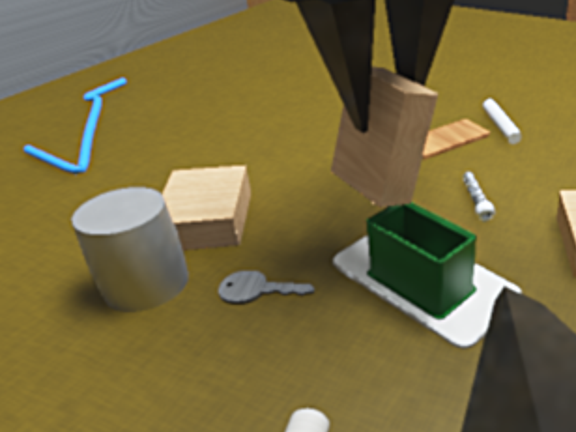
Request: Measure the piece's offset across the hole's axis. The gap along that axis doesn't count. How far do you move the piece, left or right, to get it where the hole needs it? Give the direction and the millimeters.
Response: 27.2 mm right

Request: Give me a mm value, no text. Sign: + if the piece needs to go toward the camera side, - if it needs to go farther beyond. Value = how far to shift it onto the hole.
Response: 26.6

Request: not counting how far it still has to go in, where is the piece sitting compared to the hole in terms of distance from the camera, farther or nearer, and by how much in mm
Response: farther, 26.6 mm

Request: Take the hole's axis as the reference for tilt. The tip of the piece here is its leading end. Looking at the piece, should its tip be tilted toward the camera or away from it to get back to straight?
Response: away

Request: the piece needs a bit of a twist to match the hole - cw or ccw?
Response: ccw

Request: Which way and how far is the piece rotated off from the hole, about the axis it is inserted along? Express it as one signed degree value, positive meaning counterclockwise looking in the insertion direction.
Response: -8°

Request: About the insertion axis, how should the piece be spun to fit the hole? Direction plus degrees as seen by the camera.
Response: CCW 8°

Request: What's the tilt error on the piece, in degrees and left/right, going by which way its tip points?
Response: 15° left

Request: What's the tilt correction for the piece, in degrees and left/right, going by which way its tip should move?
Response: 15° right

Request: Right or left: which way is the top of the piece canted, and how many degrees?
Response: Right, 15 degrees
